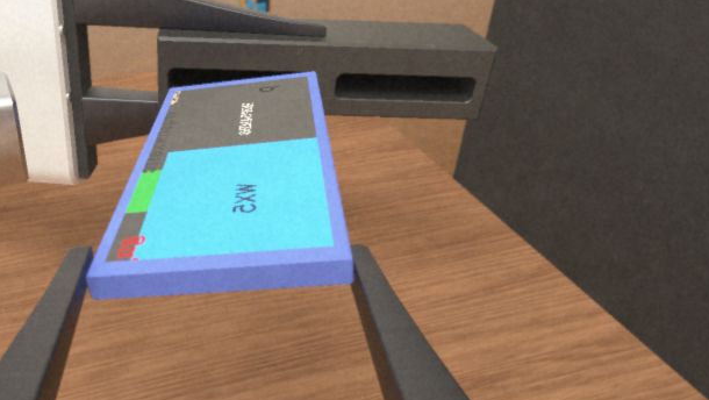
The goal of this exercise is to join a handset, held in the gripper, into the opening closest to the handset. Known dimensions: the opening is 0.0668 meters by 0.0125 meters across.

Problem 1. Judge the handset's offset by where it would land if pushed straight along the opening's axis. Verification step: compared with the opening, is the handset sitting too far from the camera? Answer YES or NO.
NO

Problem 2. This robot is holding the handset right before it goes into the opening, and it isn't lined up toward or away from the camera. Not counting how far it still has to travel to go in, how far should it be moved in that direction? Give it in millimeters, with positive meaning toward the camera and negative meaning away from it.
-9 mm

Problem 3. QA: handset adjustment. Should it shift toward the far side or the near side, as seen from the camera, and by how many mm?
Far side, 9 mm

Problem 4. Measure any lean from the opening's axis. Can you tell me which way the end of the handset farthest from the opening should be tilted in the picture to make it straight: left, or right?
Right

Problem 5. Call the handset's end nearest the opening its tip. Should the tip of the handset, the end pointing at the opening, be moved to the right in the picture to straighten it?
No

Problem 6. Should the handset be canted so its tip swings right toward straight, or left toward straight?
Left

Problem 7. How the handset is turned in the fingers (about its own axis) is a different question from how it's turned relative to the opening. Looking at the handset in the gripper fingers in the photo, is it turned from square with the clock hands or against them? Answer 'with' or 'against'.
against

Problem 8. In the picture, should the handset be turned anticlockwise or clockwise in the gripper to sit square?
clockwise

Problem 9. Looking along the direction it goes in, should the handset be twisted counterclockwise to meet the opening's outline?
No.

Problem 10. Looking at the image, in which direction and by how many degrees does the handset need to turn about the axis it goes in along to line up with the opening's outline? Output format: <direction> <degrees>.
clockwise 11

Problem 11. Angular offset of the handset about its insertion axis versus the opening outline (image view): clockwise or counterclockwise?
counterclockwise

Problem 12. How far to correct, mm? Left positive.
2 mm
